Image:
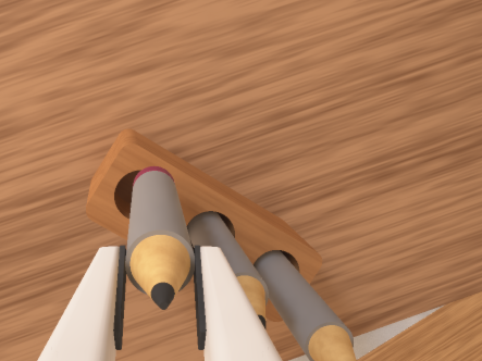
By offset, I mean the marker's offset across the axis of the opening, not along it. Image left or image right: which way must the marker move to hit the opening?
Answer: Image left

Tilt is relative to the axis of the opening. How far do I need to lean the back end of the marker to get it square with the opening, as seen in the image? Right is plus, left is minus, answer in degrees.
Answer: 3°

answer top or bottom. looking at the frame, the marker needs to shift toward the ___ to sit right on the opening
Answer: bottom

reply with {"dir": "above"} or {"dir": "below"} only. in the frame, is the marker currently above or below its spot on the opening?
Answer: {"dir": "above"}
